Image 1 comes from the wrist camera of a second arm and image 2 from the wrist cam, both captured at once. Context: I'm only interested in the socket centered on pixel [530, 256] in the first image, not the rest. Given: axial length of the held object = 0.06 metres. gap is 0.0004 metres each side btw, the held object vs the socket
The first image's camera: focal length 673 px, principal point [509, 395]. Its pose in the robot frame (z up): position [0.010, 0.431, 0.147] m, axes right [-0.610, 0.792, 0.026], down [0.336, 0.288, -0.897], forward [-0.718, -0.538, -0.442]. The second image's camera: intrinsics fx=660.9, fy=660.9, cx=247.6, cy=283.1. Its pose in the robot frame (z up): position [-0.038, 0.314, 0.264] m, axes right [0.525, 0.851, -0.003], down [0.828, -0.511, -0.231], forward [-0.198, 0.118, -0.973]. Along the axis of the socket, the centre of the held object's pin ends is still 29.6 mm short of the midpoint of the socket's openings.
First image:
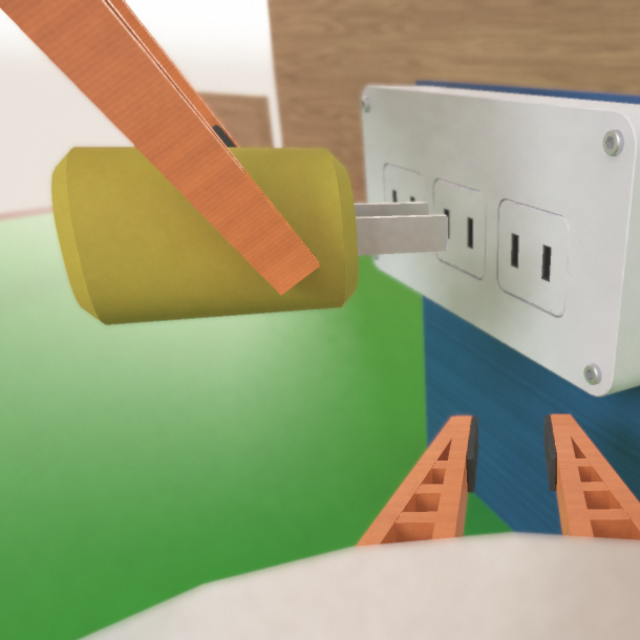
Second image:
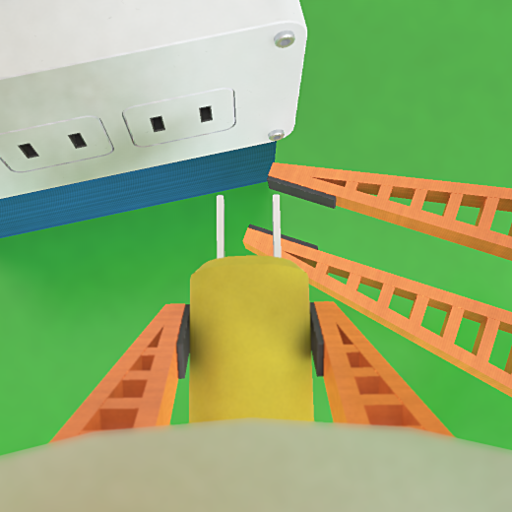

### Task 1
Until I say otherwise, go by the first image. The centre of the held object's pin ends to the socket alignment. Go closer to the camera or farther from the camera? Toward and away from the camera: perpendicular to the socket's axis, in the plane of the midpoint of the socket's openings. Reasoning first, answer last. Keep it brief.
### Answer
The first image: tip at [437, 225], socket at [530, 256]
The second image: tip at [248, 199], socket at [181, 119]
Let g be the gap along the axis, d the offset away from the first image's camera, and s the offset downward in the first image
s ≈ -8.7 mm
In the first image it looks 16.5 mm out along the axis: 0.83 g + 0.56 d + 0.02 s = 16.5
In the second image it looks 11.0 mm across the axis (right is positive): -0.96 d + 0.27 s = 11.0
Solving: g = 29.5 mm, d = -13.9 mm
Answer: Farther
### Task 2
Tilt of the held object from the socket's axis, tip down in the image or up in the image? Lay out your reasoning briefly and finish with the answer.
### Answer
Tip at [437, 225]
50 mm back along its center line: [141, 235]
If it were straight, that would be at [145, 257]
The difference has a component of 25.2 px up in the image
At about 6.64 px/mm, that's 25.2 / 6.64 = 3.8 mm
Its tail end leans asin(3.8 / 50) = 4° that way, so its tip points down in the image
Answer: Down
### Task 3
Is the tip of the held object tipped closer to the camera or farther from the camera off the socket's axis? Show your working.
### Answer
If it were straight, the held object would be seen about 63° from end-on
It's seen about 74° from end-on
Its tail end leans 74 - 63 = 11° farther from the camera, so its tip points closer to the camera
Answer: Closer
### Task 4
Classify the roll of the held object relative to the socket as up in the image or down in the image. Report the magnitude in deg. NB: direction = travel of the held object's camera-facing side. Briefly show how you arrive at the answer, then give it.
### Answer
Across its tip, its midline runs from [437, 208] to [437, 242]
Matched to the socket, that would run from [437, 208] to [437, 242]
So it's rolled about 0°
Answer: 0°
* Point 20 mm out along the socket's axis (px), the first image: [454, 268]
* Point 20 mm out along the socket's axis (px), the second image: [197, 190]
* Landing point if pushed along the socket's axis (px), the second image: [221, 86]
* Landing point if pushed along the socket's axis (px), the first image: [562, 211]
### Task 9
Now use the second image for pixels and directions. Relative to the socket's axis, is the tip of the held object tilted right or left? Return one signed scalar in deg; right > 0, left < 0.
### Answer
12
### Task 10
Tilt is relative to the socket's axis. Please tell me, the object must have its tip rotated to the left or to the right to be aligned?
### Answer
To the left.
